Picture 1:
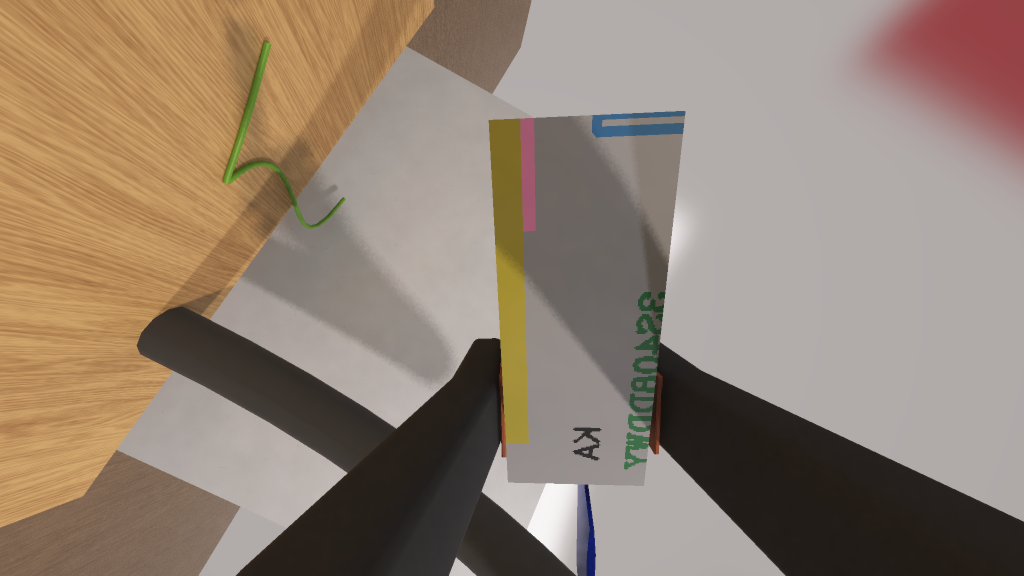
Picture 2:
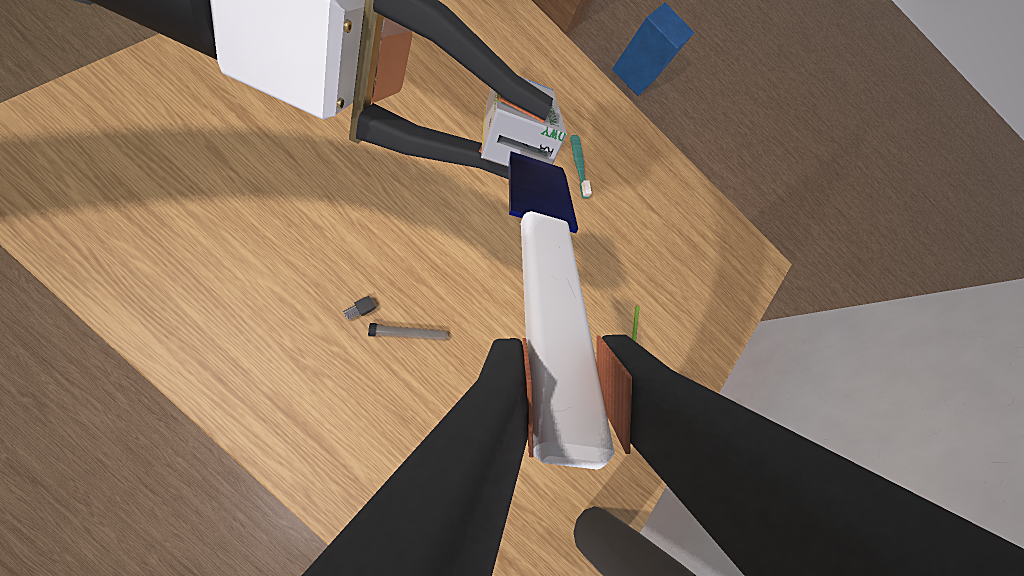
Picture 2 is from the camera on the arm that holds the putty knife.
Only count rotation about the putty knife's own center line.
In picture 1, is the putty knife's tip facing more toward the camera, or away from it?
toward
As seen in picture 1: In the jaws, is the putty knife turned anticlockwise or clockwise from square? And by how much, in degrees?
anticlockwise, 20 degrees
